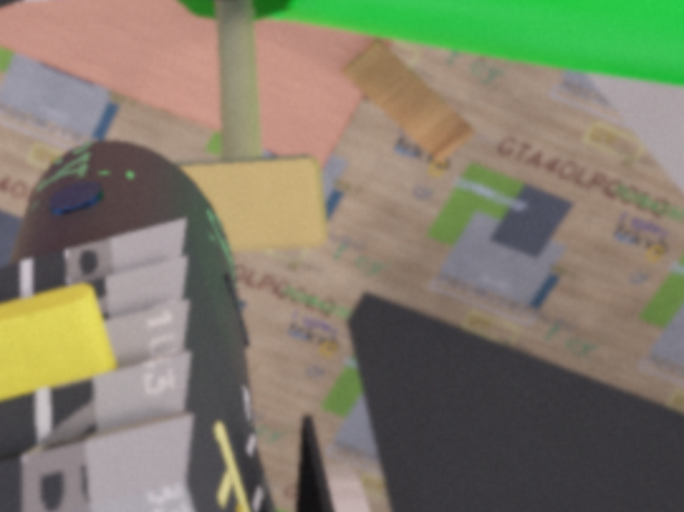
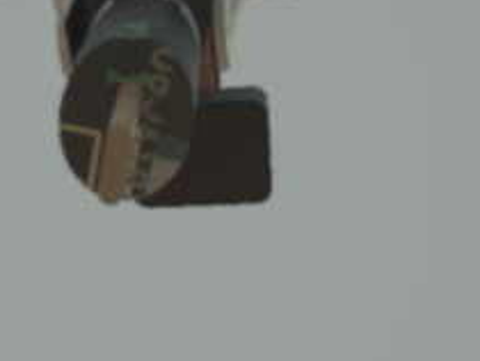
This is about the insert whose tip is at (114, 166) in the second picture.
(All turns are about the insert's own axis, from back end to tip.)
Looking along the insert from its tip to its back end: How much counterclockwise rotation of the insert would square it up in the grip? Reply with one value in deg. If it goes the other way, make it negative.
17
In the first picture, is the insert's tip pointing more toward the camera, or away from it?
Away
